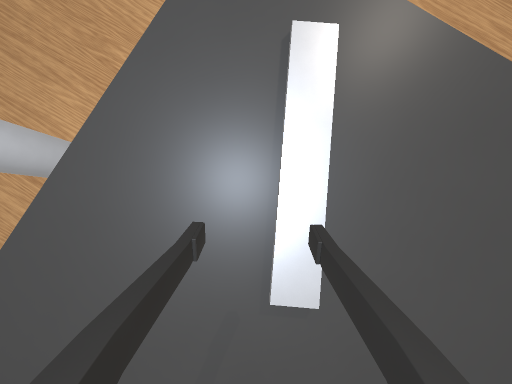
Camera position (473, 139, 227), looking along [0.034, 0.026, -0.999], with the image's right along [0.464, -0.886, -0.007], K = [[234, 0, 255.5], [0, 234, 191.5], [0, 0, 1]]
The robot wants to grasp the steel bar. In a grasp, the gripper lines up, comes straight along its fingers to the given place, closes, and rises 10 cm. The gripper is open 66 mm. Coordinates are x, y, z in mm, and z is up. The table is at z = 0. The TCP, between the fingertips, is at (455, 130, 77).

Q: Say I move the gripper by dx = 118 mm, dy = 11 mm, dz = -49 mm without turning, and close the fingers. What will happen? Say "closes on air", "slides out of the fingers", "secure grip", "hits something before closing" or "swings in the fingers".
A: closes on air

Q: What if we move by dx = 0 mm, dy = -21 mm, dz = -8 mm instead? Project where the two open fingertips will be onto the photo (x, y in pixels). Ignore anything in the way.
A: (235, 245) and (334, 247)

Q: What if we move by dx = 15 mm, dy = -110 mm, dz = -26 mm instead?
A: (352, 278) and (442, 280)
